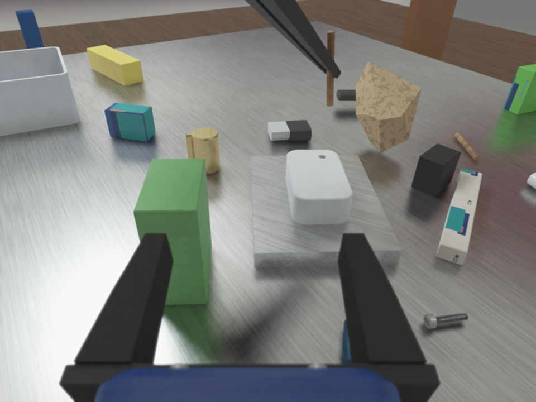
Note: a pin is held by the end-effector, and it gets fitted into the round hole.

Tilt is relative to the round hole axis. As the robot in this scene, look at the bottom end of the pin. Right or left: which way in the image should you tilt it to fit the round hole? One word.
left
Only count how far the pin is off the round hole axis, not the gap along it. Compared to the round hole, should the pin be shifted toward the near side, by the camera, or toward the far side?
Toward the far side, 2.4 mm.
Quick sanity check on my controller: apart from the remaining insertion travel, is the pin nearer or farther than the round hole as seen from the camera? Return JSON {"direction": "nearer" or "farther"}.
{"direction": "nearer"}
